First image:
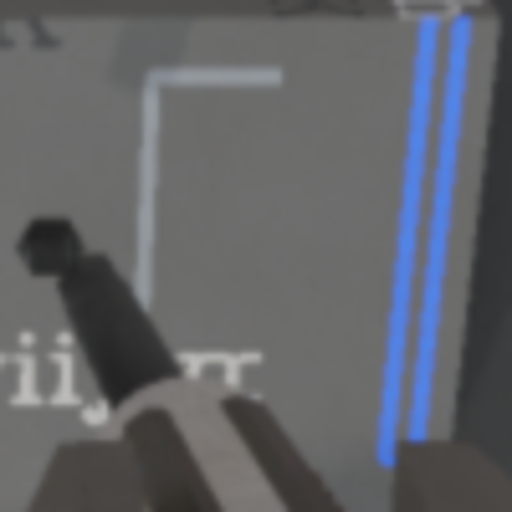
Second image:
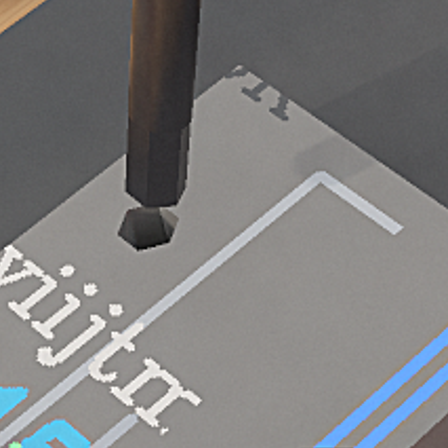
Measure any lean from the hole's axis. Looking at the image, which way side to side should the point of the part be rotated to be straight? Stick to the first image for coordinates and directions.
Right
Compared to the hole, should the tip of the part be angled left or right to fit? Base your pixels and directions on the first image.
Right.
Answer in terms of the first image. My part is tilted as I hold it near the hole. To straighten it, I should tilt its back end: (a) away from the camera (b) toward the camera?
a
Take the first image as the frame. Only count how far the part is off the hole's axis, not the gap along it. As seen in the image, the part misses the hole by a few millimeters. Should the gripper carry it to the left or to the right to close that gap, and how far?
To the left, 3.2 mm
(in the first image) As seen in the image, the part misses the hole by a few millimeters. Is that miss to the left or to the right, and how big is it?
To the right, 3.2 mm
